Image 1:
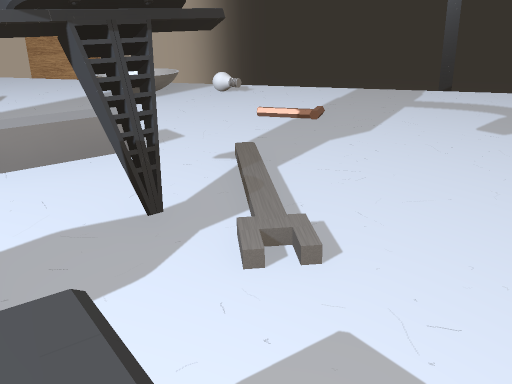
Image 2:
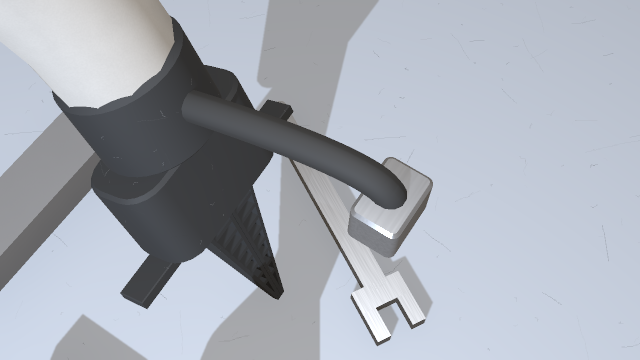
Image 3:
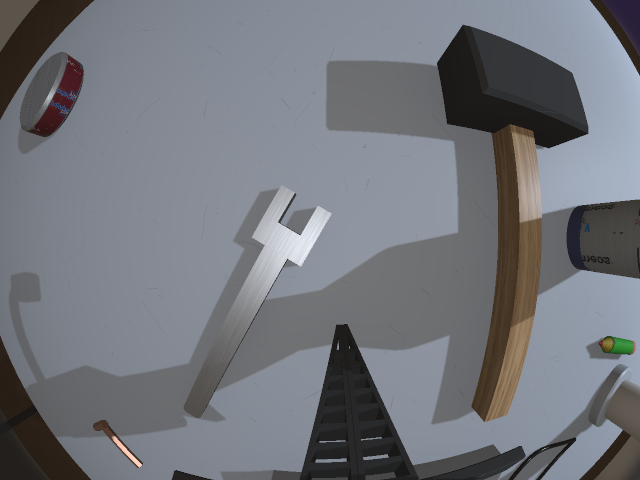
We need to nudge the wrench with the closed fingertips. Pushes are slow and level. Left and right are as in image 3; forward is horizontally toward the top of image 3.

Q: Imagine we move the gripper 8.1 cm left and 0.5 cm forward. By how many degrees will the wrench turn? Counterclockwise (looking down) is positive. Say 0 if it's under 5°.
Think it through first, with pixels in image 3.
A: The push goes from (341, 327) to (205, 314).
In image 3, it goes mostly left.
The center of mass is at (241, 316).
The push's line passes through the center of mass.
Pushing left, through the center of mass, slides it with almost no turn.
Answer: 0
